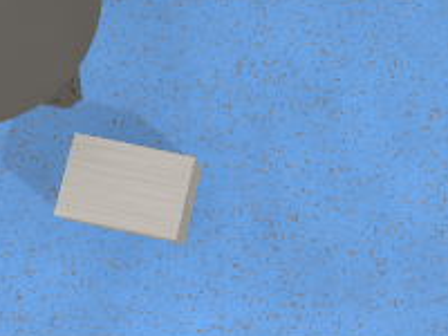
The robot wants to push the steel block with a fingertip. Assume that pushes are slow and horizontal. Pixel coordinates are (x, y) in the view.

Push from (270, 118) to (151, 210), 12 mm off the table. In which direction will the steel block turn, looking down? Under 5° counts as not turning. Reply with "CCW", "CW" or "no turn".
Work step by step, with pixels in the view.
In the view, it goes mostly left.
The center of mass is at (131, 190).
The push's line passes below the center of mass.
Pushing left, below the center of mass, turns it clockwise.
Answer: CW
